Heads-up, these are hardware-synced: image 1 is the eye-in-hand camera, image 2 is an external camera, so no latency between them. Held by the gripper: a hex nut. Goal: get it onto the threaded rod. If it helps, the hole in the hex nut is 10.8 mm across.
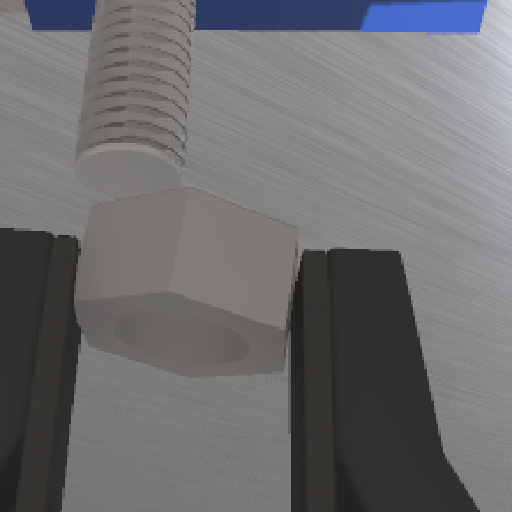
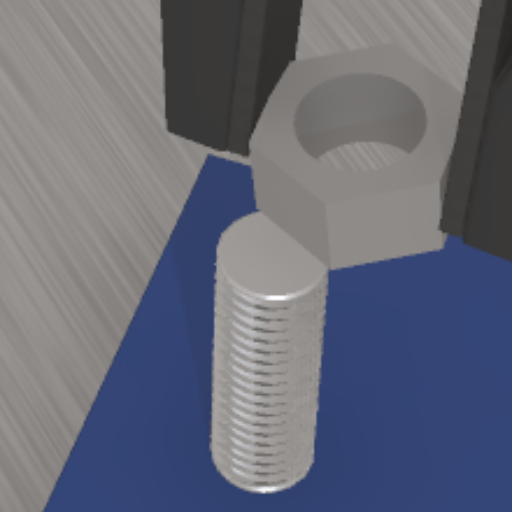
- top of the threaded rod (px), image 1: (128, 176)
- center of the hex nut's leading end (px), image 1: (198, 241)
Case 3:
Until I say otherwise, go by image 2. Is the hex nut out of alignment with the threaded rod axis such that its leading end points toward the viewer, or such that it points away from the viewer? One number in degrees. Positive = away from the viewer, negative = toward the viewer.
-2
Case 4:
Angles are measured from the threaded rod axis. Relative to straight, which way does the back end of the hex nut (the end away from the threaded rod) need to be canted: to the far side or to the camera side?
Camera side
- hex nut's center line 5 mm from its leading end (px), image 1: (187, 297)
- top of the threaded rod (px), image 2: (272, 253)
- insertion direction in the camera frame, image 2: [0.03, 0.70, 0.72]
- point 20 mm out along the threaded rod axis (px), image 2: (281, 101)
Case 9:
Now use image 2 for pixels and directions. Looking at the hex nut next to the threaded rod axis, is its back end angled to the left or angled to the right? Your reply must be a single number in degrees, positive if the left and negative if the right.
+6
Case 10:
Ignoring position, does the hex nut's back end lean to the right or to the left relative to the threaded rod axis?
left
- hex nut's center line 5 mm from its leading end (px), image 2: (362, 149)
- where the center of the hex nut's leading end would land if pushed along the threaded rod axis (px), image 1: (202, 157)
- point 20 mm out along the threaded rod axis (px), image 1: (108, 396)
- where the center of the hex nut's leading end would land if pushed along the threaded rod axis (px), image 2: (359, 246)
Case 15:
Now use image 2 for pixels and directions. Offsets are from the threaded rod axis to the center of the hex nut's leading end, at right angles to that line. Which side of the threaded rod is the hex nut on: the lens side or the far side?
the far side
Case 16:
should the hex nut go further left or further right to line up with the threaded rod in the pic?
further left
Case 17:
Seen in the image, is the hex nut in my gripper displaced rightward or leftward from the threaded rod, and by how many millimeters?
Rightward, 7 mm
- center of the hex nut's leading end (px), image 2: (365, 189)
